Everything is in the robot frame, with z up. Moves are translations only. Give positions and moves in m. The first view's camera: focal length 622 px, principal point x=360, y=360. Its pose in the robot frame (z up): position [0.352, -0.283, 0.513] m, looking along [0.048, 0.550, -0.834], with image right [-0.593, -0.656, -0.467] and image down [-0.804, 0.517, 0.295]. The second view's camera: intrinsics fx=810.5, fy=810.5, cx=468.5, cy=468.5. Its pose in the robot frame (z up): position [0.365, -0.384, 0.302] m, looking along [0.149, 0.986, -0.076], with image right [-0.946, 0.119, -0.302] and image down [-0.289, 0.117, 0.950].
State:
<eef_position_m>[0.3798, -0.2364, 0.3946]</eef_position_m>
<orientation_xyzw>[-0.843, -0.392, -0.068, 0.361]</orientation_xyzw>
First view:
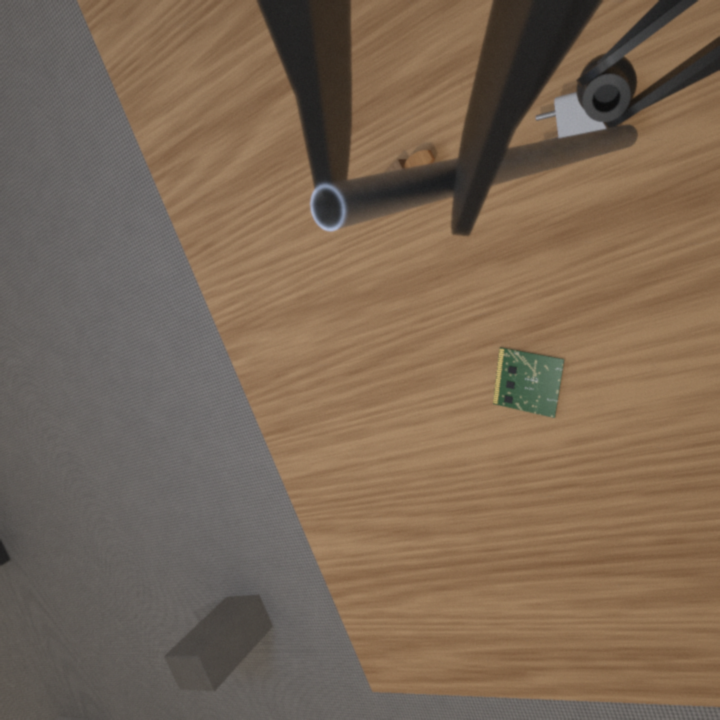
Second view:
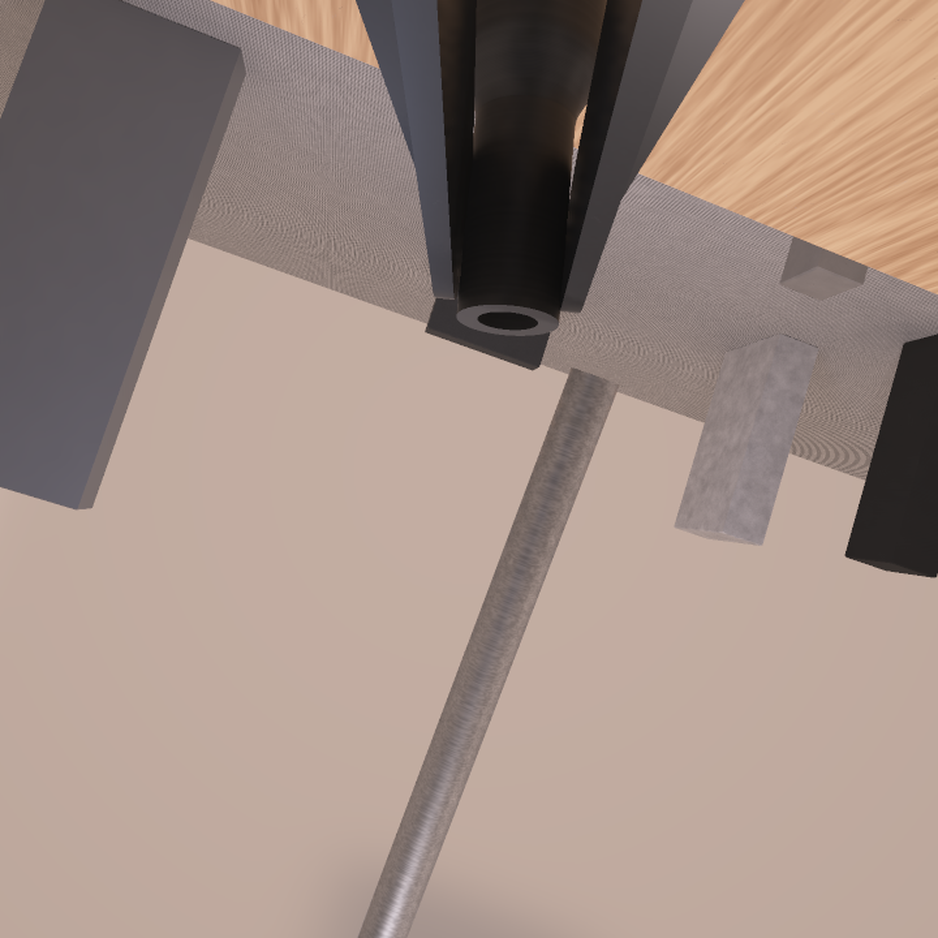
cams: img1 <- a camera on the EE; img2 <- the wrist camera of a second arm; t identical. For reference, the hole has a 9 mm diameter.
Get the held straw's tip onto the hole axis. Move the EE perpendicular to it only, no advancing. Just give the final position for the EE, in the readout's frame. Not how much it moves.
[0.3930, -0.2384, 0.3975]
